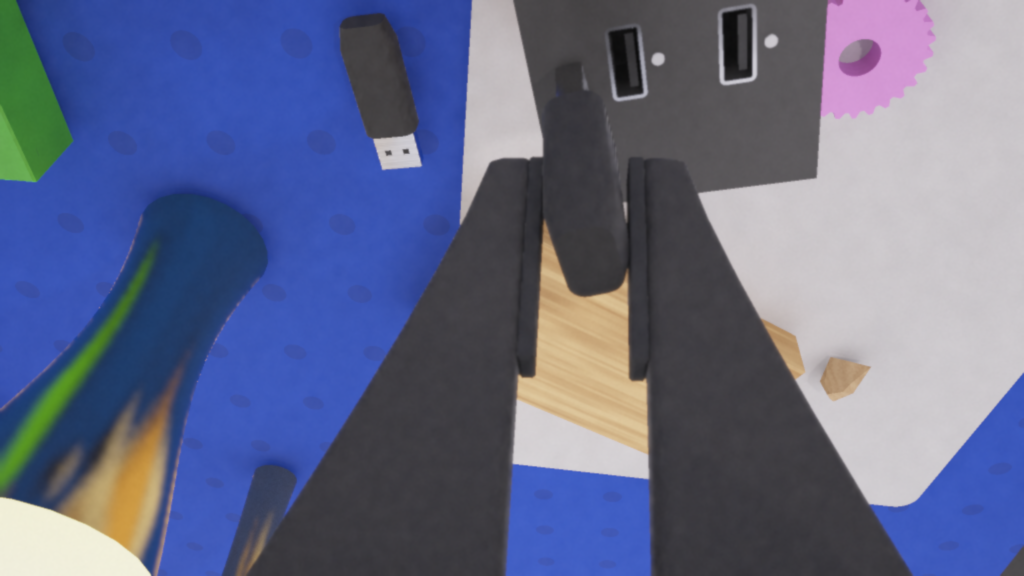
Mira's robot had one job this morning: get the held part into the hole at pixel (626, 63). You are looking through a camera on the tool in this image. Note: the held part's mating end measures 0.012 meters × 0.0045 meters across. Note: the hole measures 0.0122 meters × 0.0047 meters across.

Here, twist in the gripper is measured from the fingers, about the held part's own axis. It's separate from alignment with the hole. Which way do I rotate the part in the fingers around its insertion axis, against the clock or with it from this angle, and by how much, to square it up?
With the clock, 14.6°

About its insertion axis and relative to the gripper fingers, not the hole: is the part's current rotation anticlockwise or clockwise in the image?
anticlockwise

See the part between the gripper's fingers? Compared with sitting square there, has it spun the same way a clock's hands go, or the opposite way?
It has spun the opposite way to a clock's hands, by 14.6°.

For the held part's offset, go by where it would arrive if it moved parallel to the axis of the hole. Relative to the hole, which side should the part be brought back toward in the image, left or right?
Right

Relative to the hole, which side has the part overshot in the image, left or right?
Left

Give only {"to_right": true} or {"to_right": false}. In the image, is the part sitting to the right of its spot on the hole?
{"to_right": false}

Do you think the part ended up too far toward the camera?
No

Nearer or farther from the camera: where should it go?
nearer

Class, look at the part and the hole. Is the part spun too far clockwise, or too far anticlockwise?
anticlockwise

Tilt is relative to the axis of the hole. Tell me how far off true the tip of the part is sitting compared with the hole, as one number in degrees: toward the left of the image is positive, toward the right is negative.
2.9°

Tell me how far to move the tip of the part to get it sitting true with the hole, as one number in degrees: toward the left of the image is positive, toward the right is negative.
-2.9°
